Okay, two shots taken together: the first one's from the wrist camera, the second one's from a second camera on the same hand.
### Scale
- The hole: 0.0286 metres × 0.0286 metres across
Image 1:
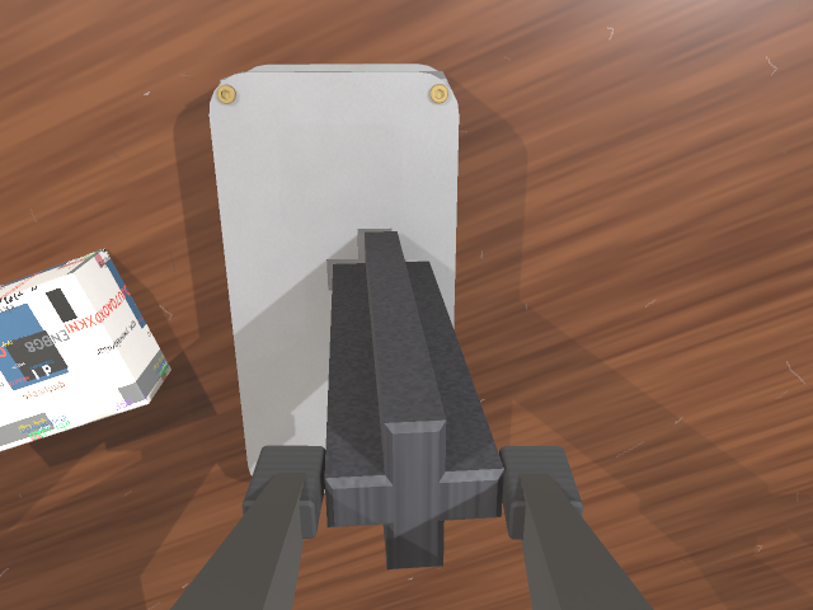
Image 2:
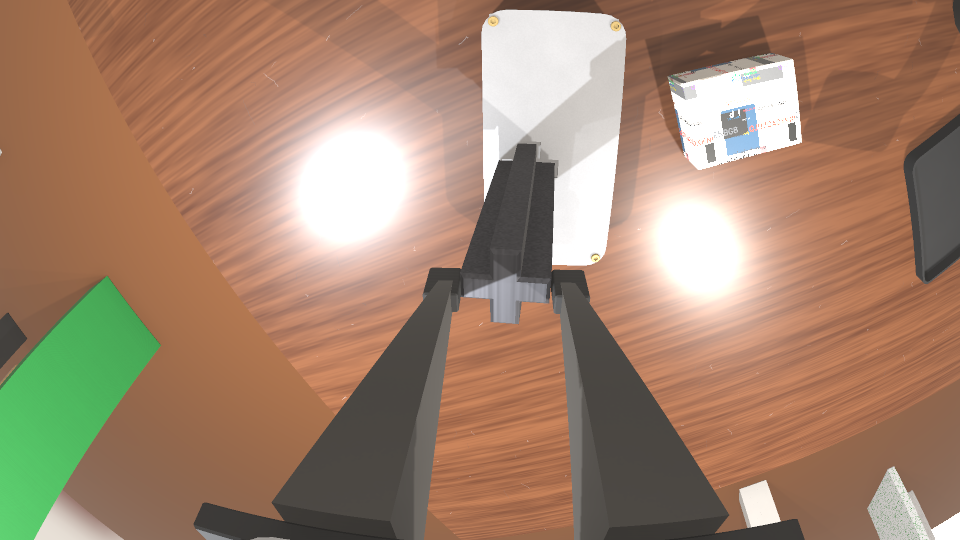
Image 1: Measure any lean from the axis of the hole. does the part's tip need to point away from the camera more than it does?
no
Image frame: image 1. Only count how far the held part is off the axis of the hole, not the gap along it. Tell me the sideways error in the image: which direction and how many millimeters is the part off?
Right, 2 mm
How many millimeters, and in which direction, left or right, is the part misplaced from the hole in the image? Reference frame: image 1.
2 mm, right
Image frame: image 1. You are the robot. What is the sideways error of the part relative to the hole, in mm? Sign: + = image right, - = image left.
+2 mm
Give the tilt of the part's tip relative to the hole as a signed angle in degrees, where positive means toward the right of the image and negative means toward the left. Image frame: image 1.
-5°
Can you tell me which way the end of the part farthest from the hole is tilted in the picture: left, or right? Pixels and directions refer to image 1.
Right
